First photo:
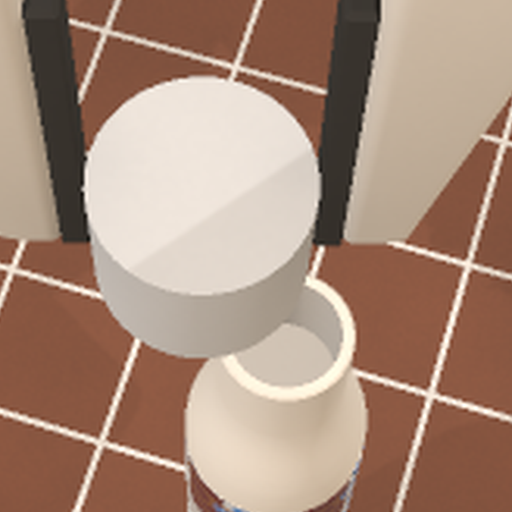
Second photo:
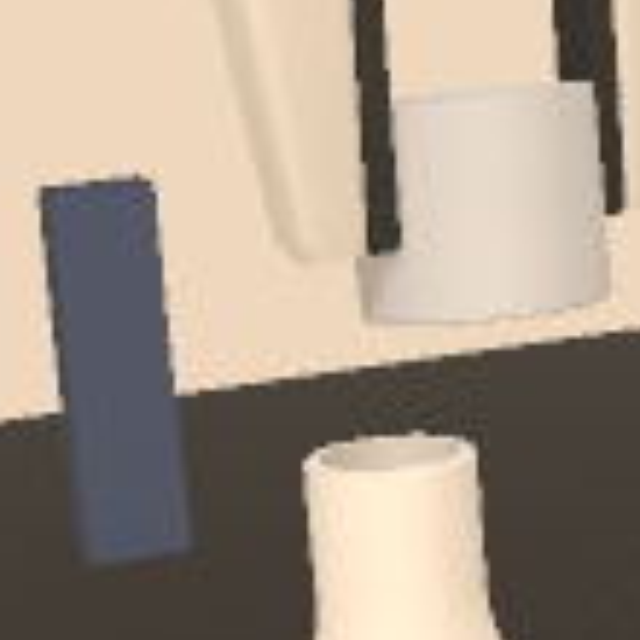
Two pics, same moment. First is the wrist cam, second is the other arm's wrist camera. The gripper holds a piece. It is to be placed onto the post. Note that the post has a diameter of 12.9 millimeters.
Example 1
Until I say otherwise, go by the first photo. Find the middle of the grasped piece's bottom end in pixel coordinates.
(201, 257)
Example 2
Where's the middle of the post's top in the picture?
(286, 333)
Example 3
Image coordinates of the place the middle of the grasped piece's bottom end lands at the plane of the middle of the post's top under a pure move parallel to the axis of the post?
(201, 302)
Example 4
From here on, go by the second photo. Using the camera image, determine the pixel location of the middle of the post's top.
(389, 453)
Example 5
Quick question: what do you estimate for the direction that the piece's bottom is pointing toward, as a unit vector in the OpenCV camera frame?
[0.10, 0.97, 0.21]
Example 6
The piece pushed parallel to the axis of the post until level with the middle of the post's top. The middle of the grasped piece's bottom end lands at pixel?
(497, 438)
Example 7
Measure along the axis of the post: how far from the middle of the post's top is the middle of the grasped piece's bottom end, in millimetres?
10.2 mm
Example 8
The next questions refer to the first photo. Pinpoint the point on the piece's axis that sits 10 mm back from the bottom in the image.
(201, 212)
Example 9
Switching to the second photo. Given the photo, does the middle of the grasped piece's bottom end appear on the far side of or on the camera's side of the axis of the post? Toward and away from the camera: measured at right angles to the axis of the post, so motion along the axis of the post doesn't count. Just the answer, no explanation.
Far side
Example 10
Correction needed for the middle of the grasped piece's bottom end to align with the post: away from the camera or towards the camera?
Towards
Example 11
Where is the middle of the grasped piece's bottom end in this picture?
(487, 305)
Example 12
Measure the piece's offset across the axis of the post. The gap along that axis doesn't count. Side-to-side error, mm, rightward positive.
8.2 mm
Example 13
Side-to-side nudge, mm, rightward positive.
-8.2 mm
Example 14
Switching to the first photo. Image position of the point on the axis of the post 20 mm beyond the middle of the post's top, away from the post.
(296, 242)
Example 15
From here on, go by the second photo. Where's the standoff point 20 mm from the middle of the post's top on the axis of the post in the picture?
(367, 186)
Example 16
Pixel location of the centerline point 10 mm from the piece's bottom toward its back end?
(473, 172)
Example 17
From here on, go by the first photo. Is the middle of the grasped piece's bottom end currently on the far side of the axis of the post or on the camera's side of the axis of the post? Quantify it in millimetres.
2.6 mm to the far side
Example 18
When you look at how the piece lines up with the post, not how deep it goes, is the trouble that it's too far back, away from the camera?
Yes
